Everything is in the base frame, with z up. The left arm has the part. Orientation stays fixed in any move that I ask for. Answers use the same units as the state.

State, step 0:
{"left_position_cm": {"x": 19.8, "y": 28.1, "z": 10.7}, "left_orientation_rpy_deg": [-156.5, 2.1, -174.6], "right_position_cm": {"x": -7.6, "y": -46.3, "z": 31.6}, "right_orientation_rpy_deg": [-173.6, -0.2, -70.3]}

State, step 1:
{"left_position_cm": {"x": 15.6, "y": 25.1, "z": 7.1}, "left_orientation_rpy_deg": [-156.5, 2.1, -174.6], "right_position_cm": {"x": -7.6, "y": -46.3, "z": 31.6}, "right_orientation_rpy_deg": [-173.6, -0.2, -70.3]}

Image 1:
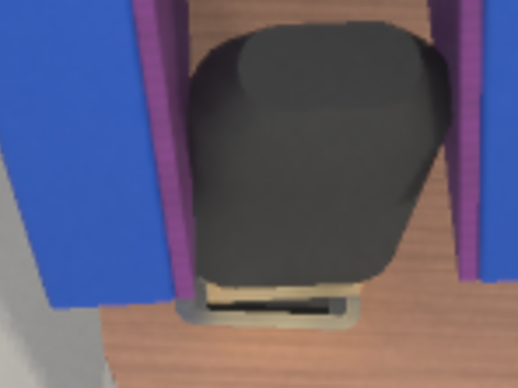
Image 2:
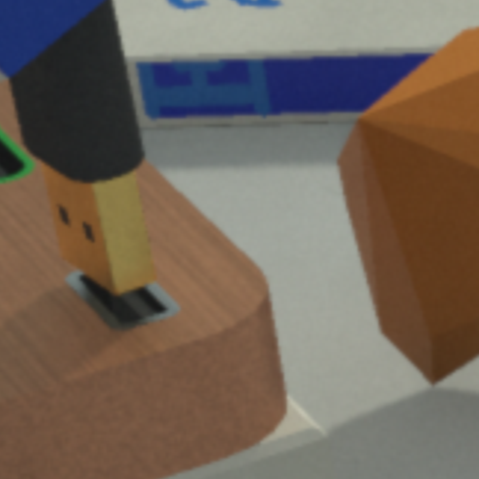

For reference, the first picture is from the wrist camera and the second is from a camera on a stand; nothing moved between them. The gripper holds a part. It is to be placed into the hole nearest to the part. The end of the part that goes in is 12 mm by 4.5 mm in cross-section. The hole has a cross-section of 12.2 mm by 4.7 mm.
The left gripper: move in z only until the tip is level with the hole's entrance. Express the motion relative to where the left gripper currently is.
{"x": 0.0, "y": 0.0, "z": -0.2}
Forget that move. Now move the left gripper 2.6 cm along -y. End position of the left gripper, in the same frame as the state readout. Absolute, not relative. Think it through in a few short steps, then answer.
Now at {"x": 15.6, "y": 25.1, "z": 7.1}
Move by {"x": 0.0, "y": -2.6, "z": 0.0}
x: 15.6 + 0.0 = 15.6
y: 25.1 - 2.6 = 22.5
z: 7.1 + 0.0 = 7.1
=> {"x": 15.6, "y": 22.5, "z": 7.1}
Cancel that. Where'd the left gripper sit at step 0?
{"x": 19.8, "y": 28.1, "z": 10.7}
